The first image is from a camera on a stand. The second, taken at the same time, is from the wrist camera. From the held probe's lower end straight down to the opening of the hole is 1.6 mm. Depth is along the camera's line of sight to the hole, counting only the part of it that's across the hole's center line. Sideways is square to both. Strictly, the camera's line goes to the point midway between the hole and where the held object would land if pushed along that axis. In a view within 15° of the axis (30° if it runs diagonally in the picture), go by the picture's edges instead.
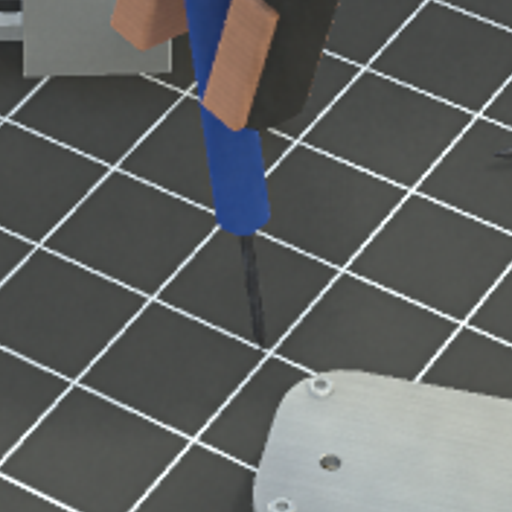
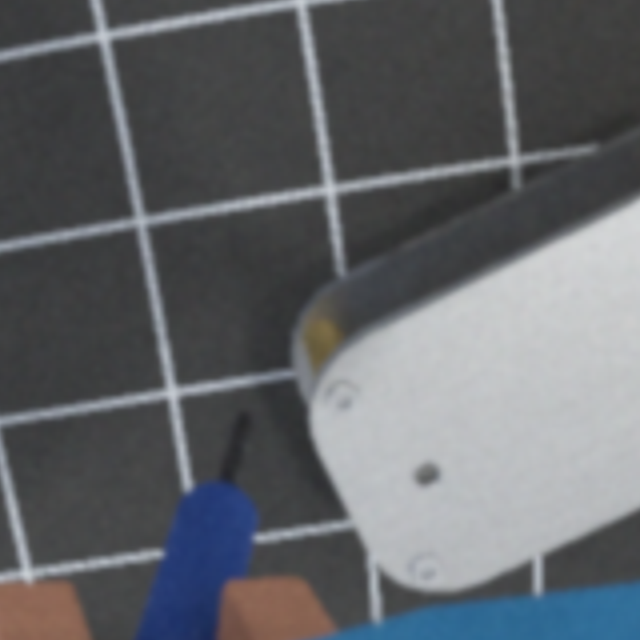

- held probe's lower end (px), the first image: x=261, y=349
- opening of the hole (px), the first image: x=330, y=462
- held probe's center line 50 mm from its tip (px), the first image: x=224, y=80
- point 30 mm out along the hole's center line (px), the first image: x=340, y=325
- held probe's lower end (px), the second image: x=245, y=410
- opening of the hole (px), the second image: x=427, y=475
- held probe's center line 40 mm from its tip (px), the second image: x=195, y=594
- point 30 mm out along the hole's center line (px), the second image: x=482, y=618
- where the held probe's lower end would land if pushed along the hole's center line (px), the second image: x=244, y=404
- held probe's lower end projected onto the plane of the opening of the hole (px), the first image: x=261, y=356

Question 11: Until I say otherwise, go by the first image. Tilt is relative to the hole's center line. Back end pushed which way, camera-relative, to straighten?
Toward the camera.

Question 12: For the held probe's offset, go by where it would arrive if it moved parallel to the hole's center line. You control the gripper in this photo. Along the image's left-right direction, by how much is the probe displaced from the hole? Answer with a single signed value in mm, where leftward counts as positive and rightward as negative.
+11.6 mm

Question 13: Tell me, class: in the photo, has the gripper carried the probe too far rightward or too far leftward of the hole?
It has carried it too far leftward.

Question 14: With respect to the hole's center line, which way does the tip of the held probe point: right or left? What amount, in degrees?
right, 9°

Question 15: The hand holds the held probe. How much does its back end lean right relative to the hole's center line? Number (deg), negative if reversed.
-9

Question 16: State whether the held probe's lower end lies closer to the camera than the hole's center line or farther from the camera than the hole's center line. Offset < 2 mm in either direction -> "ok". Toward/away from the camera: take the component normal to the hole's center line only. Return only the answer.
farther

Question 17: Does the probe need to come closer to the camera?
Yes.

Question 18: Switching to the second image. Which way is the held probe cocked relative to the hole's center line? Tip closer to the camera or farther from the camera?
farther

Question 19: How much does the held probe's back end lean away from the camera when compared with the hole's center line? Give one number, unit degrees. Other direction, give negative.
-5
